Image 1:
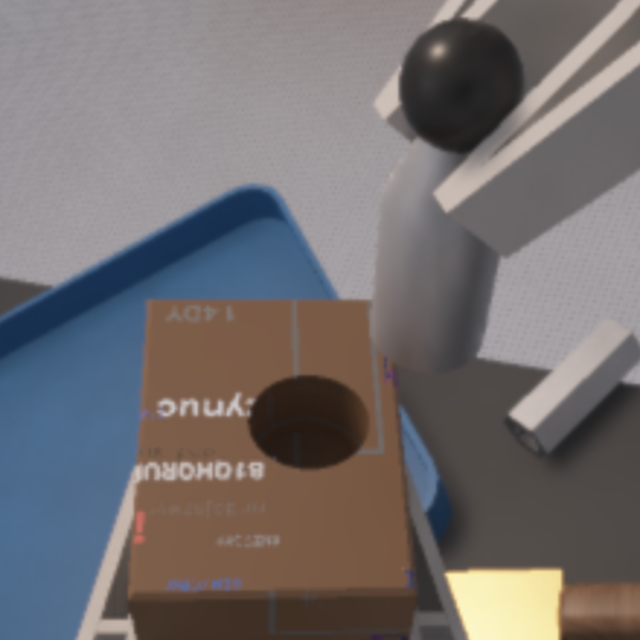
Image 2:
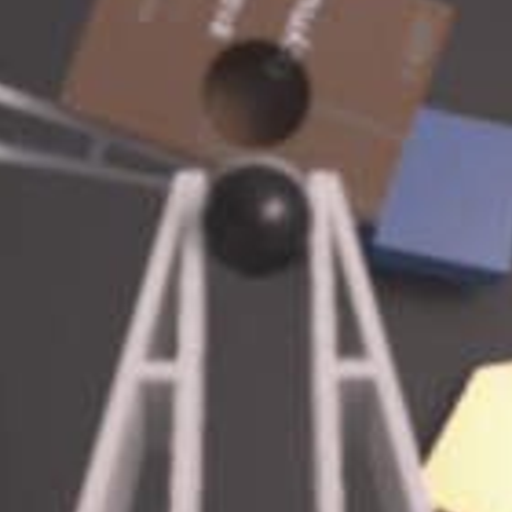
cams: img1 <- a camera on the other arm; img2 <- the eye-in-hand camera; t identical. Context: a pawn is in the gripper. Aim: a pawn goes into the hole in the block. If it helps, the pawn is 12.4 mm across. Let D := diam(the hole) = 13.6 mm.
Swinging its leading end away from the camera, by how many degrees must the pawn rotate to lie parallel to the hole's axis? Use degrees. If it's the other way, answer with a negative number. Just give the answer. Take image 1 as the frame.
0

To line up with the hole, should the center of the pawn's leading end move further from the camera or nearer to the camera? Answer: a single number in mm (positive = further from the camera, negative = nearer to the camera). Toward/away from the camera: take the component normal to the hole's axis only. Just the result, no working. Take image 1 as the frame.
-6.3

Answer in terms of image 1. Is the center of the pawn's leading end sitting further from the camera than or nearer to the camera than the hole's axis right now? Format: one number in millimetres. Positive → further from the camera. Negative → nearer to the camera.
+6.3
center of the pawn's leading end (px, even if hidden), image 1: [426, 333]
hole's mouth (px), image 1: [309, 421]
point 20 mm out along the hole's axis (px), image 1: [312, 290]
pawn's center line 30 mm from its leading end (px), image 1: [460, 94]
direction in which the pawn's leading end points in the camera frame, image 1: [-0.06, 0.57, 0.82]
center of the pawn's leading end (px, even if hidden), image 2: [257, 207]
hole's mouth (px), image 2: [256, 93]
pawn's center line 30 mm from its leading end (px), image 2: [257, 220]
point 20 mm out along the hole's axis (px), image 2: [256, 87]
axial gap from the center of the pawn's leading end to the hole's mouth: 8.9 mm
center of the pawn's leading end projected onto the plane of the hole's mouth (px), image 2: [257, 204]
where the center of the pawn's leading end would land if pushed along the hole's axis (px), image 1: [419, 387]

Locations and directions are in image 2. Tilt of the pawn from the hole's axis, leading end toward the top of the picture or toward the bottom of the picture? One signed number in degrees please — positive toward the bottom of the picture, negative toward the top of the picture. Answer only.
0
